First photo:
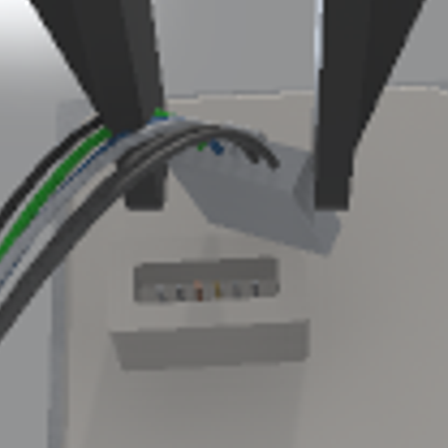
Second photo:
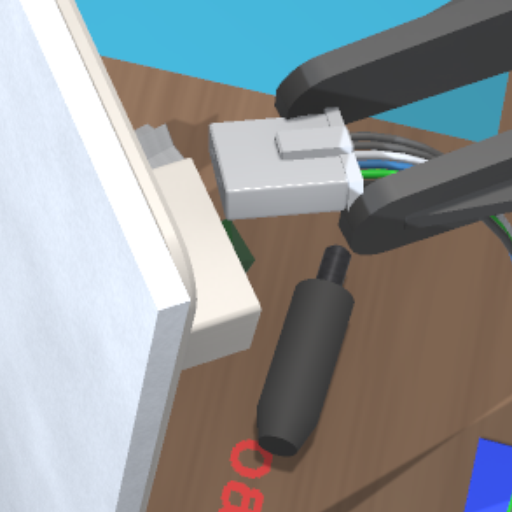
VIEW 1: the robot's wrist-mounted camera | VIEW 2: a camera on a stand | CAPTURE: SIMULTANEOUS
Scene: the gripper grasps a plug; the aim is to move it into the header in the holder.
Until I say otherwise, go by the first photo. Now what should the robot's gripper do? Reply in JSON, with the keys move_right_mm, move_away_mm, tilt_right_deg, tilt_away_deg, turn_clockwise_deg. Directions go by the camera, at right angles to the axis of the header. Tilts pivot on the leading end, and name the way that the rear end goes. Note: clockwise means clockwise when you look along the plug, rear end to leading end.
{"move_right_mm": -9.5, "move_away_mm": -5.9, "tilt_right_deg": 16, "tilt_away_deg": -4, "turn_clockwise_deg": -27}
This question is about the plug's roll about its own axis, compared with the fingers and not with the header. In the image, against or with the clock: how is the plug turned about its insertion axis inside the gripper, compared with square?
with the clock
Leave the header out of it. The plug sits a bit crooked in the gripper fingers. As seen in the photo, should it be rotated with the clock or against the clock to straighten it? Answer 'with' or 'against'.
against
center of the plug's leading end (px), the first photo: [274, 223]
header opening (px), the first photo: [206, 280]
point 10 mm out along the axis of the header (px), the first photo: [201, 248]
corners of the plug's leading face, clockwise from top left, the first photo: [223, 191], [343, 224], [328, 258], [207, 223]
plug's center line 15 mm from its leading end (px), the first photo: [238, 167]
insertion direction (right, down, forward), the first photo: [0.01, 0.46, 0.89]
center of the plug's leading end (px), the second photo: [217, 171]
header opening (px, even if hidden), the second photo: [219, 253]
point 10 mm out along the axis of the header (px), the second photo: [284, 232]
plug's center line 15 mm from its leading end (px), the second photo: [324, 162]
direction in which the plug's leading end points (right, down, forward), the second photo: [-1.00, 0.08, 0.01]
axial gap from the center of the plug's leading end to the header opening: 3 mm
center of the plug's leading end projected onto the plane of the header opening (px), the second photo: [199, 176]
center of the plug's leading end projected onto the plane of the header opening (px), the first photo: [274, 232]
